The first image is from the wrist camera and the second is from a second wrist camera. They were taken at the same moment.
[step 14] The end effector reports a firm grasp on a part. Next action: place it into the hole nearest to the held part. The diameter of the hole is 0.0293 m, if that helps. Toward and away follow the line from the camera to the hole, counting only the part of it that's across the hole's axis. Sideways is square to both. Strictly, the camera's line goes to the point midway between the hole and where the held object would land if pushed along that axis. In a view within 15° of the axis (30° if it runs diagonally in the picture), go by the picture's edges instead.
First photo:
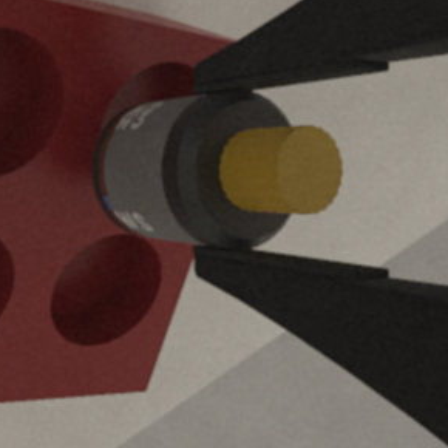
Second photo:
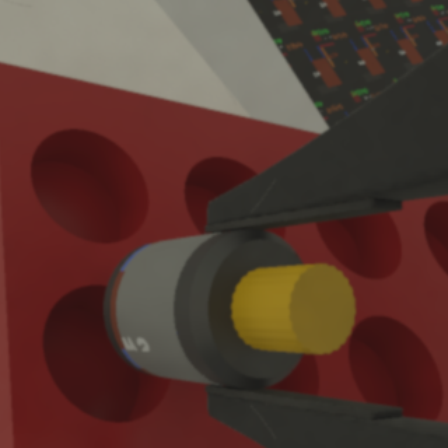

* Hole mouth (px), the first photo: [159, 129]
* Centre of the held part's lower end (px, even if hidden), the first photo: [143, 169]
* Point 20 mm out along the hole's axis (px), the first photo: [220, 163]
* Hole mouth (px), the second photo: [109, 351]
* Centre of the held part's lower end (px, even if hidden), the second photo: [155, 308]
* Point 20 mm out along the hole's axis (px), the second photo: [161, 315]
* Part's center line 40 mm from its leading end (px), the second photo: [311, 308]
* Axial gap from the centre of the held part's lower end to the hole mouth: 7.7 mm
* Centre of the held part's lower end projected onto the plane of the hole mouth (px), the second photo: [136, 322]
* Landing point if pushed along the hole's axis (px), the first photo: [122, 156]
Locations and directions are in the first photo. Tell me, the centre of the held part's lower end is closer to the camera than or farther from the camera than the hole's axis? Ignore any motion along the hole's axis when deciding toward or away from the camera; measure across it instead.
Closer
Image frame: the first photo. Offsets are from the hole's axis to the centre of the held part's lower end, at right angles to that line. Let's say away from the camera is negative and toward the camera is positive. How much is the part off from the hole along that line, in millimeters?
+4.5 mm
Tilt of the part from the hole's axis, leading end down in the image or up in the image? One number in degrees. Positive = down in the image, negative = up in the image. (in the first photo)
19
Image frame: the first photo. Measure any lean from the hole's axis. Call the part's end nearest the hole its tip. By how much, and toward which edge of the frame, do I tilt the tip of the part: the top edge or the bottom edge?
19° toward the top edge
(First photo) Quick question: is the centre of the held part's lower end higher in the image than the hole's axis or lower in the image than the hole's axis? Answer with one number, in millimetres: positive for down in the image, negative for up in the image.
8.8
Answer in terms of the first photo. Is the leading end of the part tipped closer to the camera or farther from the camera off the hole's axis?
Farther
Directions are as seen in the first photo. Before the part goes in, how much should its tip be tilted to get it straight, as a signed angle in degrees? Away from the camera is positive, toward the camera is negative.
-10°
